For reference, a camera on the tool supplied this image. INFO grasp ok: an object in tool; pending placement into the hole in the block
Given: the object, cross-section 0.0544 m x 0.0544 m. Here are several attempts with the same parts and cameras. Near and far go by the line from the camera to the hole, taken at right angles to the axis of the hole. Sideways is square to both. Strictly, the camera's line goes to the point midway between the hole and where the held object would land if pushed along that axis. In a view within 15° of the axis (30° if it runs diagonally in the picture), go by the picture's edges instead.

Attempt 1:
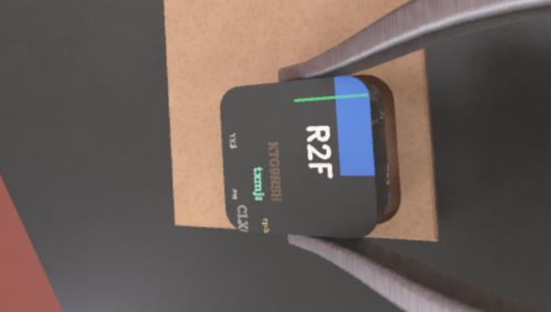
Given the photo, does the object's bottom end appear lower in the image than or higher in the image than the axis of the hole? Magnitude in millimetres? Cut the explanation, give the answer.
0.0 mm
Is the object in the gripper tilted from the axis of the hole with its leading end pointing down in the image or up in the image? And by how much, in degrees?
0°
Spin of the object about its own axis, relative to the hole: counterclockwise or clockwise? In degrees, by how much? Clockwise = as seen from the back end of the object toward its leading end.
0°
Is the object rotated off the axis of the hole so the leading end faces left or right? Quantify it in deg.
0°

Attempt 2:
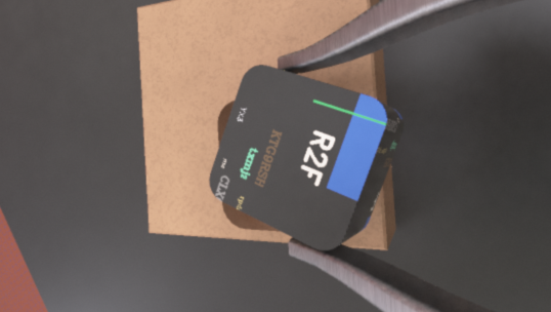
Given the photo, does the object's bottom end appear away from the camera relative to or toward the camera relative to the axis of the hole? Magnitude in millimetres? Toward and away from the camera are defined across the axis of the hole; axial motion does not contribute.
toward, 20.5 mm
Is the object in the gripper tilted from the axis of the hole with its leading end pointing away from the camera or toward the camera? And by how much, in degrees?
toward, 2°
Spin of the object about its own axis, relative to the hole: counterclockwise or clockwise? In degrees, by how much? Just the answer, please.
clockwise, 22°
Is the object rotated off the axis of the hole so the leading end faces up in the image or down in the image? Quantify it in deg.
down, 5°

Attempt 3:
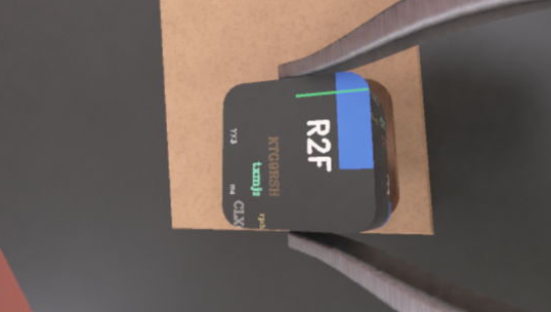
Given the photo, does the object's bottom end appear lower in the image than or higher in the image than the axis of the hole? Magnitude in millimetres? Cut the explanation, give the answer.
lower, 4.1 mm
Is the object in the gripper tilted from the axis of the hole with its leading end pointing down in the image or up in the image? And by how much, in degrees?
down, 10°
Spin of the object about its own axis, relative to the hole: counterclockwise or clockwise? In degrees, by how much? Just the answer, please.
0°
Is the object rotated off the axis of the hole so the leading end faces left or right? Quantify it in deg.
right, 8°
